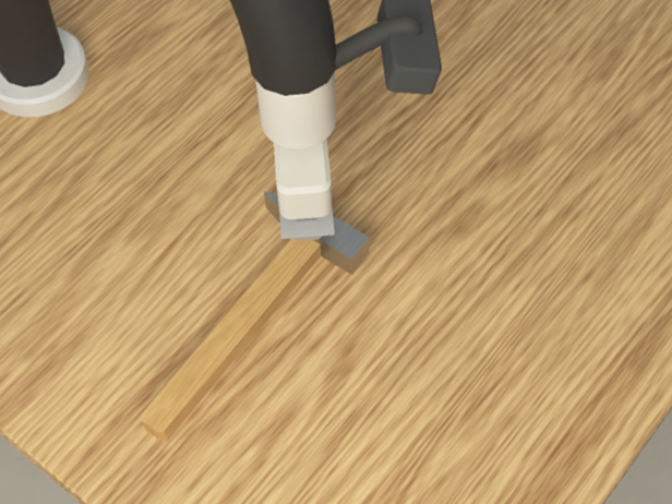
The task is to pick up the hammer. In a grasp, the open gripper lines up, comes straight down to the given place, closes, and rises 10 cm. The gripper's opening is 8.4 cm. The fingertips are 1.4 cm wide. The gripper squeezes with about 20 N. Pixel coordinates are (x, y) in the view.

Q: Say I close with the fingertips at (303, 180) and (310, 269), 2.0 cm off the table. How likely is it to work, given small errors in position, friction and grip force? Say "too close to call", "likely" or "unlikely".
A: too close to call
